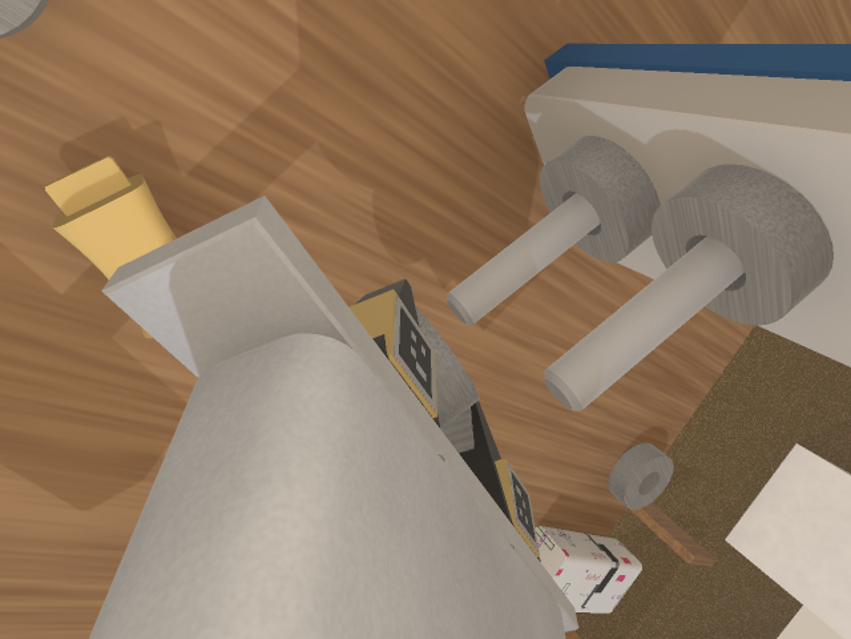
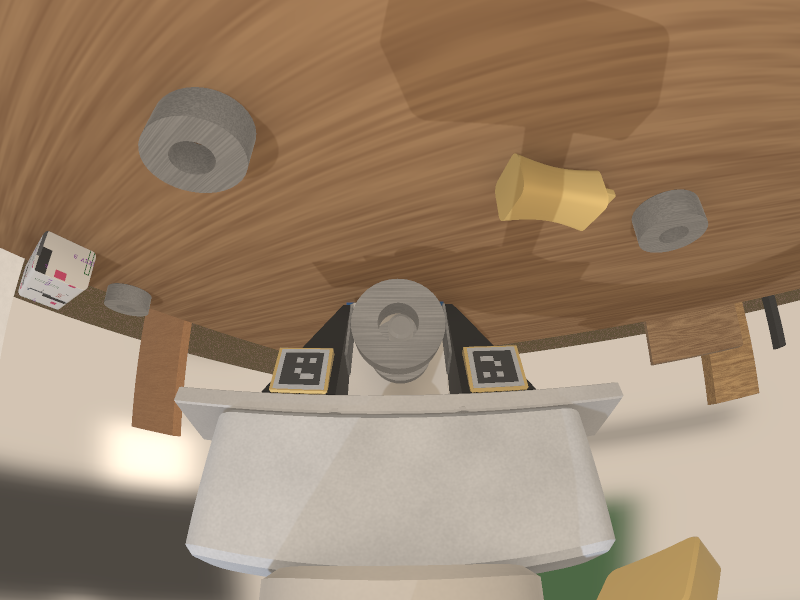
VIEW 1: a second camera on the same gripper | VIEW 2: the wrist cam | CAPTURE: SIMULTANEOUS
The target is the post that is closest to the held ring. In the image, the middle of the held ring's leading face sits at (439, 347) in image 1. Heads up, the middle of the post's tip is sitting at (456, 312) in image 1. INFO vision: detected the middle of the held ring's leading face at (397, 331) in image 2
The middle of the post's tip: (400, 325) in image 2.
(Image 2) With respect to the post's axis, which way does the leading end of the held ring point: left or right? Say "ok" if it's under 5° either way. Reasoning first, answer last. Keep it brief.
Leading end at (397, 331)
10 mm back along its center line: (398, 323)
If it were straight, that would be at (397, 324)
The difference has a component of 0.5 px right
At about 2.86 px/mm, that's 0.5 / 2.86 = 0.2 mm
Its rear end leans asin(0.2 / 10) = 1° that way, so its leading end points left
Answer: ok

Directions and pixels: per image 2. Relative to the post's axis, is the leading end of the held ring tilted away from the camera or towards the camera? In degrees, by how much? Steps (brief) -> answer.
If it were straight, the held ring would be seen about 15° from end-on
It's seen about 17° from end-on
Its rear end leans 17 - 15 = 2° away from the camera, so its leading end points towards the camera
Answer: Towards, 2°

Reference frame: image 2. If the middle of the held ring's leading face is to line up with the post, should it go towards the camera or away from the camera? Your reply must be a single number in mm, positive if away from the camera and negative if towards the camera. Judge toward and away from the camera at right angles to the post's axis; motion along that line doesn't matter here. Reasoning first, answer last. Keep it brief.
Image 2: leading end at (397, 331), post at (400, 325)
Image 1: leading end at (439, 347), post at (456, 312)
Let g be the gap along the axis, d the offset away from image 2's camera, and s the offset to the right in image 2
s ≈ -1.2 mm
In image 2 it looks -2.4 mm out along the axis: 0.28 g + 0.96 d + 0.01 s = -2.4
In image 1 it looks 8.8 mm out along the axis: 0.98 g + 0.14 d - 0.11 s = 8.8
Solving: g = 9.6 mm, d = -5.3 mm
Answer: 5.3
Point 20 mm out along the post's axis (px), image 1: (395, 359)
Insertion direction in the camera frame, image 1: [0.78, -0.61, 0.12]
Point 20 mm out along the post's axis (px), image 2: (401, 309)
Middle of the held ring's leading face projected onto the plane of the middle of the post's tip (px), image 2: (397, 338)
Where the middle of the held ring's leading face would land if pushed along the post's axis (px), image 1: (468, 323)
